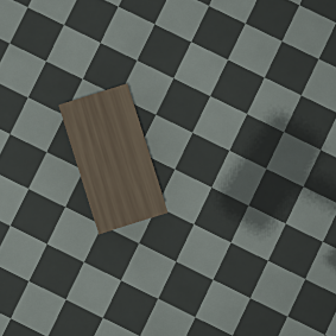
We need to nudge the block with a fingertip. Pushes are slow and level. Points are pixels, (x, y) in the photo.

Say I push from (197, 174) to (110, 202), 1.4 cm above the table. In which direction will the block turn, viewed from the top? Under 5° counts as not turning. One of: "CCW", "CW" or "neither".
CW
